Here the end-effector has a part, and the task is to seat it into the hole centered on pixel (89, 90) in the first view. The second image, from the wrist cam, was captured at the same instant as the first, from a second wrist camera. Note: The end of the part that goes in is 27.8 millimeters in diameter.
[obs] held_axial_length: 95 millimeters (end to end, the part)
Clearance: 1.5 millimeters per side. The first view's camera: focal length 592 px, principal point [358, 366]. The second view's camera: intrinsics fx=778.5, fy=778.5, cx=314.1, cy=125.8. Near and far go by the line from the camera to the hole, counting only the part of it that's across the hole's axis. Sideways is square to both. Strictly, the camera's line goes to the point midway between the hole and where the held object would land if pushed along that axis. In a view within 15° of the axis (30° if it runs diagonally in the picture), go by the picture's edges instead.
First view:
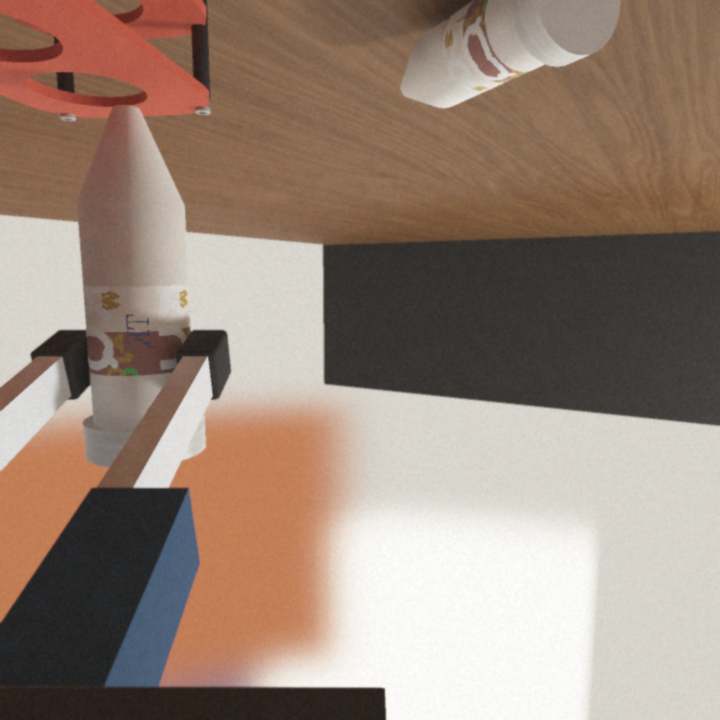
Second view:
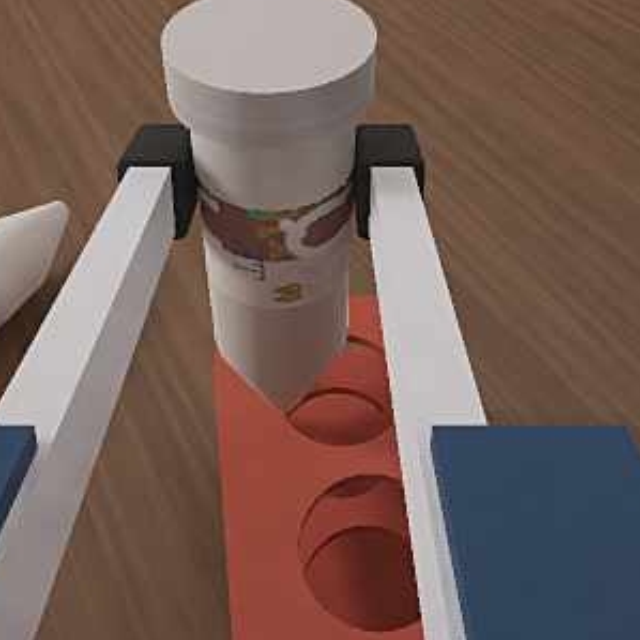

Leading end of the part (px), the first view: [126, 108]
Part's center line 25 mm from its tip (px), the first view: [132, 204]
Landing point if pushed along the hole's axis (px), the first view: [124, 81]
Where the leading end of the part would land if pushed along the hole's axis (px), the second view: [285, 415]
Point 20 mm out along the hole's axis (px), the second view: [341, 334]
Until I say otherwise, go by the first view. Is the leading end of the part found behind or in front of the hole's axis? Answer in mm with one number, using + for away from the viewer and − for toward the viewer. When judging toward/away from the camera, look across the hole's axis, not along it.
-11.9
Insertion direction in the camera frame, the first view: [0.00, -0.99, -0.14]
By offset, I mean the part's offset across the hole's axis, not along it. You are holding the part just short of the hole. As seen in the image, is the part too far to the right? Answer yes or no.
Yes
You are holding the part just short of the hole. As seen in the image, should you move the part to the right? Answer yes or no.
No
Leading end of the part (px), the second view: [284, 398]
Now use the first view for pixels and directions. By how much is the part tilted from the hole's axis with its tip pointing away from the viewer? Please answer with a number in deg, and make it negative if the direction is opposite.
-1
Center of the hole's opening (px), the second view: [340, 386]
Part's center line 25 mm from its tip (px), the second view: [281, 326]
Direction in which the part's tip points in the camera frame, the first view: [0.00, -0.99, -0.16]
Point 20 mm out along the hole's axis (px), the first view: [93, 165]
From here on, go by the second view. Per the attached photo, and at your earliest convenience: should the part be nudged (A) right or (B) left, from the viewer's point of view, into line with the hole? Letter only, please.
A
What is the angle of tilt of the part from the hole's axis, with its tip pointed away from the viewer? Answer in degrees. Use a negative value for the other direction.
-1
